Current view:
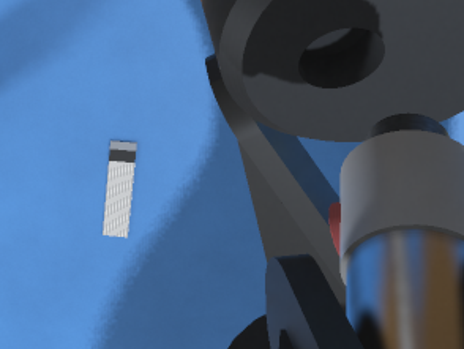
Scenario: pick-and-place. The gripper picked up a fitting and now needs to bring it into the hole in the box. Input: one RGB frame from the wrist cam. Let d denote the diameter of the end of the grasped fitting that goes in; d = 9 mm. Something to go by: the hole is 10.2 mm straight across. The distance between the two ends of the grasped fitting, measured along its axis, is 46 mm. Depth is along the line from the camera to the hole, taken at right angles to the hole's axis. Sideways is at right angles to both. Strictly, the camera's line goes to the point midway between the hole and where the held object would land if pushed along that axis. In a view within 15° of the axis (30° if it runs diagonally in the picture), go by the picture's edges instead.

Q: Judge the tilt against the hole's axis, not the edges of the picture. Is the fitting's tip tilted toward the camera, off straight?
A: No.

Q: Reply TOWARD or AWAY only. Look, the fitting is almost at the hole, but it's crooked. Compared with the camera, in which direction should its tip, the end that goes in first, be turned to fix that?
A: TOWARD

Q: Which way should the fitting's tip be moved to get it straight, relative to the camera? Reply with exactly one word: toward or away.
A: toward

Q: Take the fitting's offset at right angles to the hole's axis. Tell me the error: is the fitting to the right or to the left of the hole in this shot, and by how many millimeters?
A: To the right, 3.3 millimeters

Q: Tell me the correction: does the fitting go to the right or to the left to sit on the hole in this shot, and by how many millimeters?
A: To the left, 3.3 millimeters

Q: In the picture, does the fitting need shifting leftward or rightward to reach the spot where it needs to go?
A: It needs shifting leftward.

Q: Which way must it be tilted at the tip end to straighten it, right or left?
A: left

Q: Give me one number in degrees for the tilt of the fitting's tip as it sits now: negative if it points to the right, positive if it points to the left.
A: -13°

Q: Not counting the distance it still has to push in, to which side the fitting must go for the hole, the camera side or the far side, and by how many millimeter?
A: To the camera side, 3.4 mm.

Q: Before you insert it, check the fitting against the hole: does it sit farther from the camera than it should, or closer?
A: Farther

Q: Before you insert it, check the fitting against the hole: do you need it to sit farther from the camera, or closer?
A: Closer
